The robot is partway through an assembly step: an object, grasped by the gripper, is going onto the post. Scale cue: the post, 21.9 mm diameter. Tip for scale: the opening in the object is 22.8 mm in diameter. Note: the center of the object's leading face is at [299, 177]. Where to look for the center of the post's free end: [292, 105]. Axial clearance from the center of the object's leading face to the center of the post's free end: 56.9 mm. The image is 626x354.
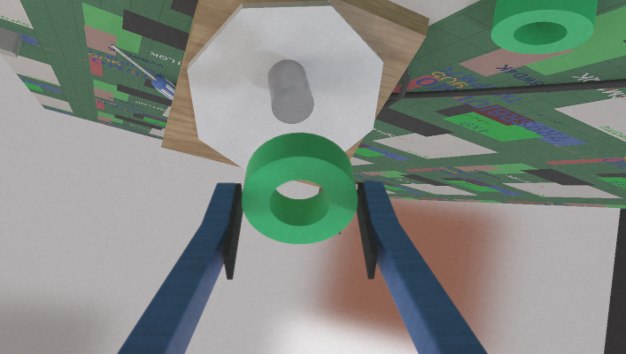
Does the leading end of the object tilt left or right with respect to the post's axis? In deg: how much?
Right, 6°
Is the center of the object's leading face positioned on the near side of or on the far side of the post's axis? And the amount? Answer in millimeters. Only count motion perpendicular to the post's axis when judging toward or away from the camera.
Near side, 1 mm
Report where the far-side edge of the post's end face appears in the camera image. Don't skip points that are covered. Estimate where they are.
[296, 123]
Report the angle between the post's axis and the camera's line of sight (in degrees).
31°
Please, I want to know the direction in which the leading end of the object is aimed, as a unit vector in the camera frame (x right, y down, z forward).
[0.01, -0.60, 0.80]
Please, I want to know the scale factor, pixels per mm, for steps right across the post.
2.0
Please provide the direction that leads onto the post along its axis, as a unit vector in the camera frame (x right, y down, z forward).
[-0.11, -0.64, 0.76]
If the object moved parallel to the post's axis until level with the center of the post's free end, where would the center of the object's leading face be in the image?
[286, 105]
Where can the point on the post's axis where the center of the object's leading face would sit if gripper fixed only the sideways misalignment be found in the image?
[307, 177]
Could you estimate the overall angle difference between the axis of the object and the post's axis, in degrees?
7°
